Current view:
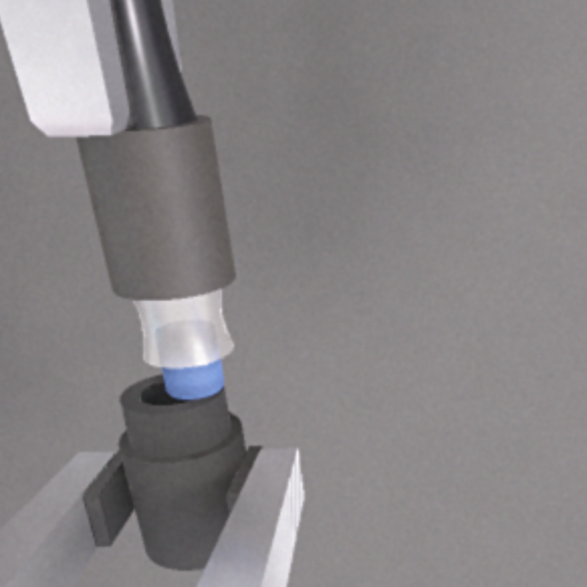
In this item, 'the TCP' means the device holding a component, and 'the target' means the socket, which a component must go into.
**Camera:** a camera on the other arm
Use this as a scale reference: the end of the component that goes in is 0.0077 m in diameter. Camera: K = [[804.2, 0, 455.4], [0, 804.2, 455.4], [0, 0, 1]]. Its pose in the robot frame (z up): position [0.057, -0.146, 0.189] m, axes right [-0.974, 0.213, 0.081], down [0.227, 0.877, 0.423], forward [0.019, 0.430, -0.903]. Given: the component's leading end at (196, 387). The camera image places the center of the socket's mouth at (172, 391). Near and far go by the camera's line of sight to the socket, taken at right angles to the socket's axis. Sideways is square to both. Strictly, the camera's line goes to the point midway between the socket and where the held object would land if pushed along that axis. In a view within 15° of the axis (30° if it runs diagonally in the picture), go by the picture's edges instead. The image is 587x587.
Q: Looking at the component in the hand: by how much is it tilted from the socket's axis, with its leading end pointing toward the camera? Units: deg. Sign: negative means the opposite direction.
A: 0

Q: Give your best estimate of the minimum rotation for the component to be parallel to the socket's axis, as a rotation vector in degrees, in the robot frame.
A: [0, 0, 0]

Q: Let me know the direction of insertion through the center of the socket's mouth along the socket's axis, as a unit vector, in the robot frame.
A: [0.19, 0.98, -0.08]

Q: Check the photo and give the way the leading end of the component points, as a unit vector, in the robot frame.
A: [0.19, 0.98, -0.08]
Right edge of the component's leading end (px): (224, 383)
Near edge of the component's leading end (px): (198, 398)
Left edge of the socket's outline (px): (140, 396)
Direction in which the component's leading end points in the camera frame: [0.02, 0.87, 0.49]

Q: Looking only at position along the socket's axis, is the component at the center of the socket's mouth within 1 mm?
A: Yes
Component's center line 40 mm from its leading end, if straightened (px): (133, 65)
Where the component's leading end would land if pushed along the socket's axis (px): (196, 388)
